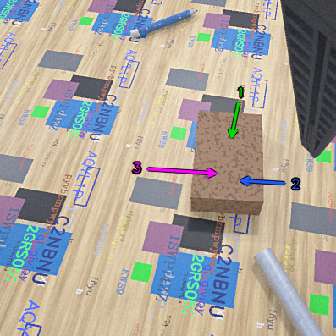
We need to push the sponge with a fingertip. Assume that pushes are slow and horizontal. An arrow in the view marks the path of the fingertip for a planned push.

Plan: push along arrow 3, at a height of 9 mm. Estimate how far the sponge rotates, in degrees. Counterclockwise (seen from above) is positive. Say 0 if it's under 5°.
15
